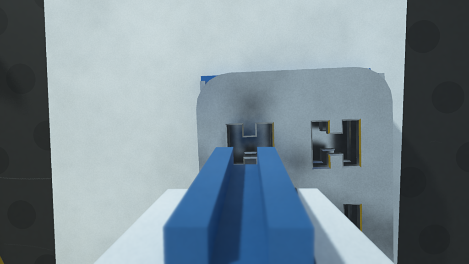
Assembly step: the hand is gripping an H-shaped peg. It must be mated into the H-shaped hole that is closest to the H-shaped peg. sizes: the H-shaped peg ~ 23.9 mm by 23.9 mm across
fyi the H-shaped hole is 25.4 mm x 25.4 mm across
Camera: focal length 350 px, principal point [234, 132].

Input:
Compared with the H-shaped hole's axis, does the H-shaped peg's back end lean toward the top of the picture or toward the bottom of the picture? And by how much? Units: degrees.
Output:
Down, 1°
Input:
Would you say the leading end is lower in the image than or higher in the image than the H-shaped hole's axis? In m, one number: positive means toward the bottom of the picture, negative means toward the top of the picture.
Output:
0.005
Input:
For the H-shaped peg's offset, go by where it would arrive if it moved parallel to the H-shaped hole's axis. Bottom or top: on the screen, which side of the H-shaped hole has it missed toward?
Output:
bottom
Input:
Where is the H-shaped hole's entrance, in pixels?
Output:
[250, 147]
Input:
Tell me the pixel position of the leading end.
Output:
[245, 175]
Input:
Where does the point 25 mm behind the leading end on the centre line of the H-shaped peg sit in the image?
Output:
[244, 192]
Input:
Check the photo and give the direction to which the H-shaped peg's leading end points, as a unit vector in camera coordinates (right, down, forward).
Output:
[0.04, -0.10, 0.99]
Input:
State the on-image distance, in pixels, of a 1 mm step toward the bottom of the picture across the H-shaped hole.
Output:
1.8
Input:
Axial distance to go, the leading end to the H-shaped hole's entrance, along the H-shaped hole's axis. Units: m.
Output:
Hard to tell from nearly end-on: about 0.043 to 0.064 m. A look from the side would settle it.
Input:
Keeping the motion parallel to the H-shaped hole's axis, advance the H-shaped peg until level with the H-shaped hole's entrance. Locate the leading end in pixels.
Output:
[246, 156]
